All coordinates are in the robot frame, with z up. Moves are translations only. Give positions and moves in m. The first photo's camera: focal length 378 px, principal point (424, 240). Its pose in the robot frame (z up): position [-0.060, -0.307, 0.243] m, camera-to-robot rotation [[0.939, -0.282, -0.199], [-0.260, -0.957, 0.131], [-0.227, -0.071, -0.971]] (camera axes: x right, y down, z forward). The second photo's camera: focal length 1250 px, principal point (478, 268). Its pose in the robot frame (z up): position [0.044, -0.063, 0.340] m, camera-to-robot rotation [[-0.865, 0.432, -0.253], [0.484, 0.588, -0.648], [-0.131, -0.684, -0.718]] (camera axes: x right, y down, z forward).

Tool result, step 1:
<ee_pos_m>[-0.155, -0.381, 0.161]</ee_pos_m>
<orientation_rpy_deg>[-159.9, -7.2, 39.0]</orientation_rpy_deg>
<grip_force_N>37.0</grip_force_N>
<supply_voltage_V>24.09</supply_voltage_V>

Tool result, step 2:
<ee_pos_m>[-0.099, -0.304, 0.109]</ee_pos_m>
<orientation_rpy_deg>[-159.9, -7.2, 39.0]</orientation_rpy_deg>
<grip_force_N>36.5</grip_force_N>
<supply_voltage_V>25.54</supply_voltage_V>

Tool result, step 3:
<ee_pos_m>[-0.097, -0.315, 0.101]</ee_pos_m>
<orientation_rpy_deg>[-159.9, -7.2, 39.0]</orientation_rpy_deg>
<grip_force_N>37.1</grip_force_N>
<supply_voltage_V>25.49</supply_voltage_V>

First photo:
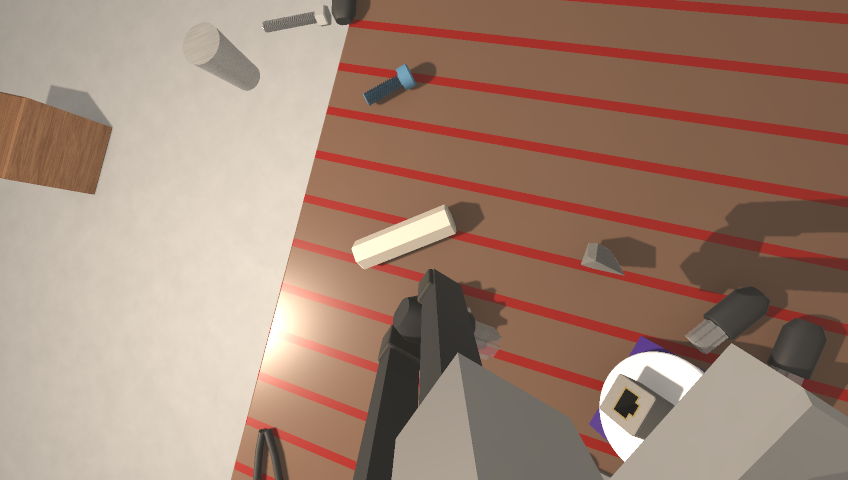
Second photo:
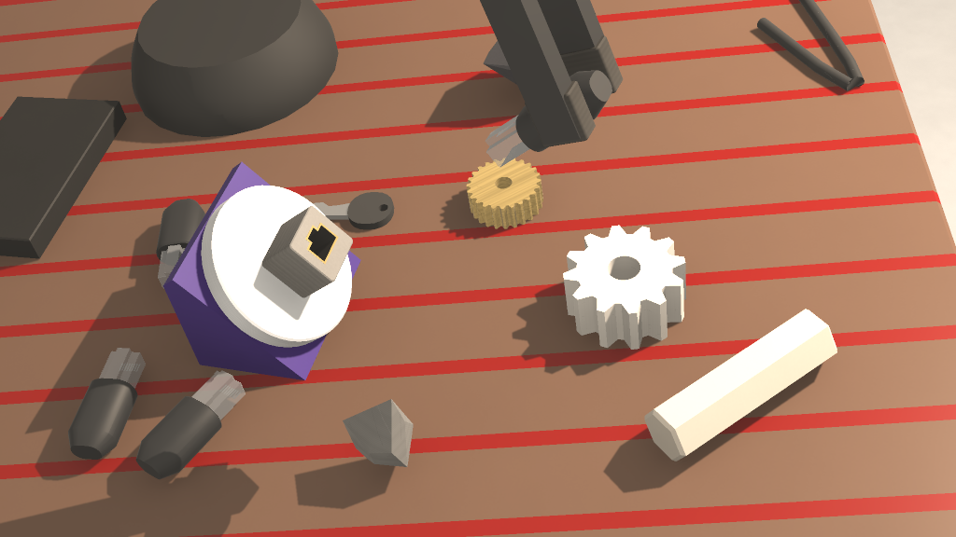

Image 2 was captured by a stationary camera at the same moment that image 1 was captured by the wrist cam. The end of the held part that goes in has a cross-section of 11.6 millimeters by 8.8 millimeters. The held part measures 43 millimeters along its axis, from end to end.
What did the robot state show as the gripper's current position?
[-0.097, -0.315, 0.101]

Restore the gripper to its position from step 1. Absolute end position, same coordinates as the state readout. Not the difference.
[-0.155, -0.381, 0.161]

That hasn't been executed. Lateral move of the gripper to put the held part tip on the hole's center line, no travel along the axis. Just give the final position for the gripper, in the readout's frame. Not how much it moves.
[-0.096, -0.317, 0.104]

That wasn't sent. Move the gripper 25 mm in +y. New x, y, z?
[-0.097, -0.290, 0.101]

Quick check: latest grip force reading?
37.1 N
